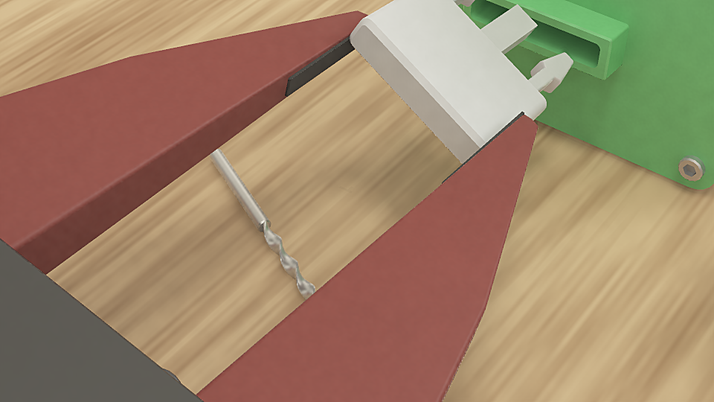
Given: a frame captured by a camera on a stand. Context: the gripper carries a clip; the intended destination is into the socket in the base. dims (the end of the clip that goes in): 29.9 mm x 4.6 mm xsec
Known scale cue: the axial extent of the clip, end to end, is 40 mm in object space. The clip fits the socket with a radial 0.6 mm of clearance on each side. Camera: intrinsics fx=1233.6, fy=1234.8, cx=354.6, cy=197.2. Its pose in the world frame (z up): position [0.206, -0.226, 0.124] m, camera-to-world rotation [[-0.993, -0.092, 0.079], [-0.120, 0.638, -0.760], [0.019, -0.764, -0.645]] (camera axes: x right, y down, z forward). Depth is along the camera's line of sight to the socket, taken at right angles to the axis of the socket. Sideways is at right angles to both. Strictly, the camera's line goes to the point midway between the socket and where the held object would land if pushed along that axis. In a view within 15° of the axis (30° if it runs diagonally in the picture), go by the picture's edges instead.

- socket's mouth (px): [533, 31]
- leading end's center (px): [522, 21]
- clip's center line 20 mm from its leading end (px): [472, 56]
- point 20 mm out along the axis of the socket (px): [480, 73]
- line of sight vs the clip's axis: 35°
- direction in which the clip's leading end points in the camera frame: [0.58, -0.44, 0.69]

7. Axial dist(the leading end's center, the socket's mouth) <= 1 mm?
no
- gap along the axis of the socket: 0.0051 m
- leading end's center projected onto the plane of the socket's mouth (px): [535, 10]
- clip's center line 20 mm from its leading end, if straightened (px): [467, 63]

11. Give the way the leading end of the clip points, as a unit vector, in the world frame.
[-0.48, -0.87, -0.10]

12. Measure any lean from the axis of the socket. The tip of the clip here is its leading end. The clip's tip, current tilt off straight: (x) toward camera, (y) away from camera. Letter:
y

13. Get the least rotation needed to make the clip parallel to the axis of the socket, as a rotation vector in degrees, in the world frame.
[-5, 3, -2]

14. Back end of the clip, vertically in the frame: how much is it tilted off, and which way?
2°, up

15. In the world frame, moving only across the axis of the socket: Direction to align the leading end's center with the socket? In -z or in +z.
-z

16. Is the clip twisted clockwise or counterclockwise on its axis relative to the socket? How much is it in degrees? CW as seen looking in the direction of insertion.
29° clockwise

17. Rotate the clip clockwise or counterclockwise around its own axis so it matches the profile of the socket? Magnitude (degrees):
29° counterclockwise

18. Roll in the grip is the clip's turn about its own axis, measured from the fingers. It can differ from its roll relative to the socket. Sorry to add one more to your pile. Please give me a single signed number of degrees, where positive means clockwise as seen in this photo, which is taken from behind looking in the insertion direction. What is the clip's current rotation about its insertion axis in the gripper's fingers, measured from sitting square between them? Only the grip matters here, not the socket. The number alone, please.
18

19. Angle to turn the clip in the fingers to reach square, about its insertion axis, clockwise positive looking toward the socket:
-18°

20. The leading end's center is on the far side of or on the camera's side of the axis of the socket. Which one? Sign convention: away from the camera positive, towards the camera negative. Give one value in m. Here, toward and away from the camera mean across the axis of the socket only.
-0.0039

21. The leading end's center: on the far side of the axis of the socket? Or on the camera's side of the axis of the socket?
camera's side
